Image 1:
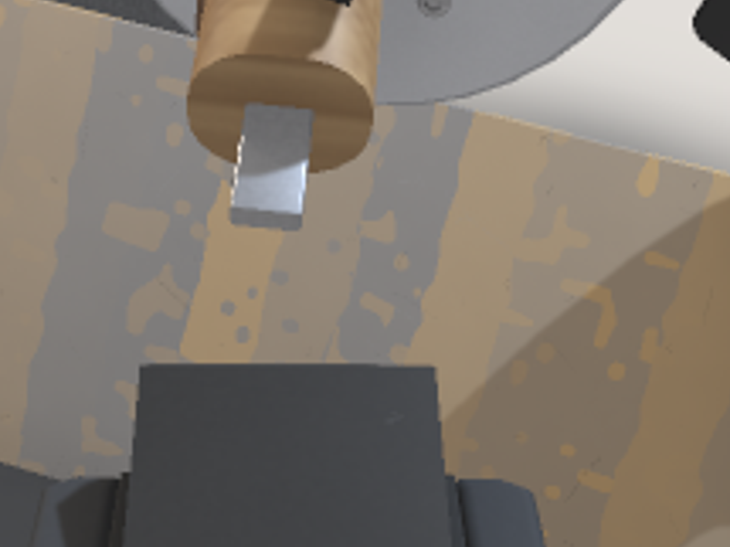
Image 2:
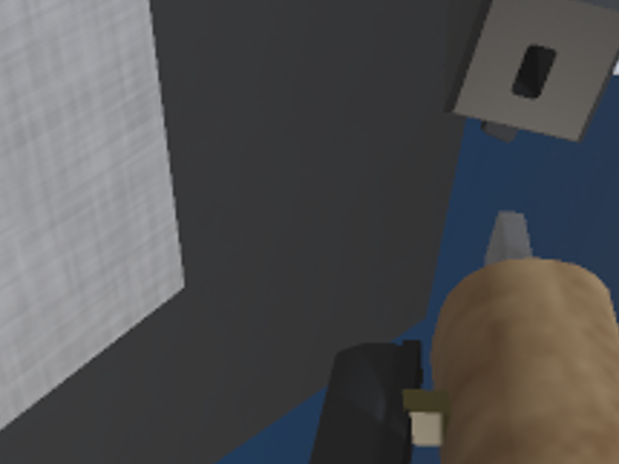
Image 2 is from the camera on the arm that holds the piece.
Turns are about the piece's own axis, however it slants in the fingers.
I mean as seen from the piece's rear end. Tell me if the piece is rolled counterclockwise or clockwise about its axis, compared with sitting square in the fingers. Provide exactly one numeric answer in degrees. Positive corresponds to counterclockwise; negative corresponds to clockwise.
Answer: -13
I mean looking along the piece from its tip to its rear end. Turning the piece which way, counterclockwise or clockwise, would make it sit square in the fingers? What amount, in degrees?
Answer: Clockwise, 13 degrees
